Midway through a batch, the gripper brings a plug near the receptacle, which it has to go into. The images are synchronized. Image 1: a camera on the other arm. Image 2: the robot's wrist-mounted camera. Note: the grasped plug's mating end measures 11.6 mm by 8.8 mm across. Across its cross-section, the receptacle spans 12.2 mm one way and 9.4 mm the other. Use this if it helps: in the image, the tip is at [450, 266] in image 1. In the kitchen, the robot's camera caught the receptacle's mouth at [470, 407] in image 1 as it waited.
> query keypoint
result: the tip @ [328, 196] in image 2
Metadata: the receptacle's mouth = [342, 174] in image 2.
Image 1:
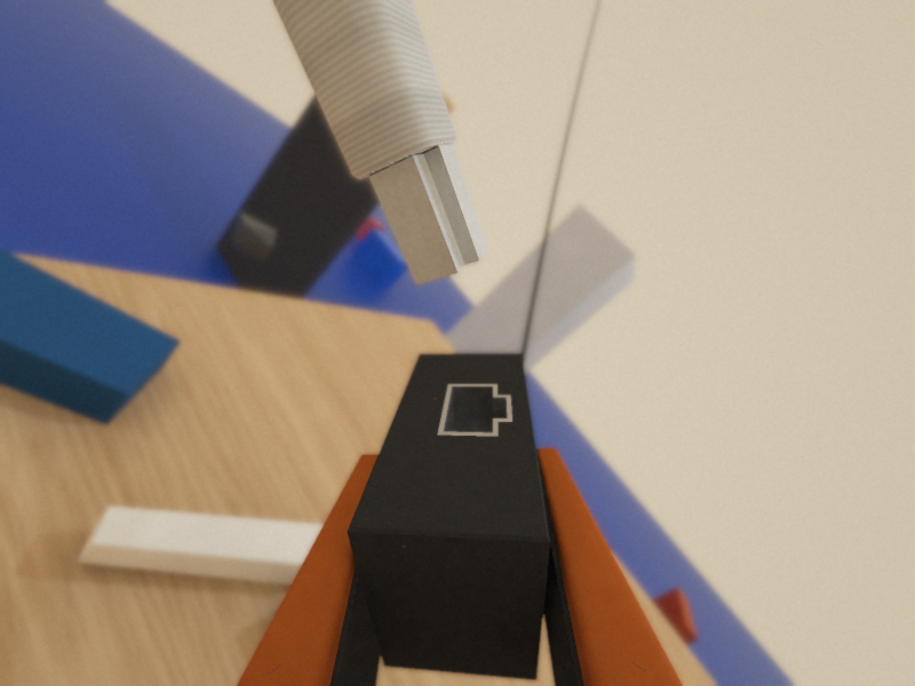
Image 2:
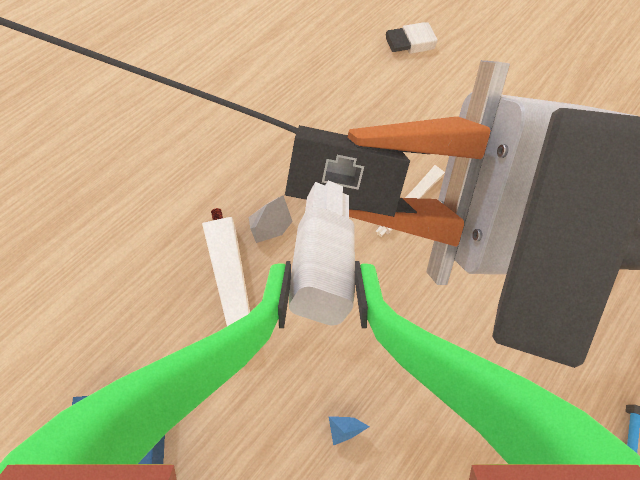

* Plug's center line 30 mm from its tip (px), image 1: [355, 24]
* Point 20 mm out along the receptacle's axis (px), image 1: [465, 287]
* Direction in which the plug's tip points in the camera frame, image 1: [0.36, 0.85, 0.40]
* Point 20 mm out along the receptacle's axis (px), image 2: [345, 190]
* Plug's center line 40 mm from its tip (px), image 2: [321, 290]
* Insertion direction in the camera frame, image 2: [0.00, -0.39, 0.92]
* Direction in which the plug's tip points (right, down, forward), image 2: [0.05, -0.65, 0.76]
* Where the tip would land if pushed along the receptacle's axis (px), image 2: [327, 178]
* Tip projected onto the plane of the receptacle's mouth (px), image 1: [457, 389]

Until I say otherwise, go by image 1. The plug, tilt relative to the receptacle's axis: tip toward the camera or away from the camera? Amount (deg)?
Toward, 1°

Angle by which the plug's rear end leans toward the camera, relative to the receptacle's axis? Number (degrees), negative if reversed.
-1

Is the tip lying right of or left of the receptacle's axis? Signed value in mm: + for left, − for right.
2.0

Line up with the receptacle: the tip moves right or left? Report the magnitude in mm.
Right, 2.0 mm

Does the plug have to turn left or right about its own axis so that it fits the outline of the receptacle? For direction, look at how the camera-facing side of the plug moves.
Right

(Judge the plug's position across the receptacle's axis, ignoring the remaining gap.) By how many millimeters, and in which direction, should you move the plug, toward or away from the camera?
5.4 mm toward the camera

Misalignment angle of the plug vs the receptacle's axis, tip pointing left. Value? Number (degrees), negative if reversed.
-18

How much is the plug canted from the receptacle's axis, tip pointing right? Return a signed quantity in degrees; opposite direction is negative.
18
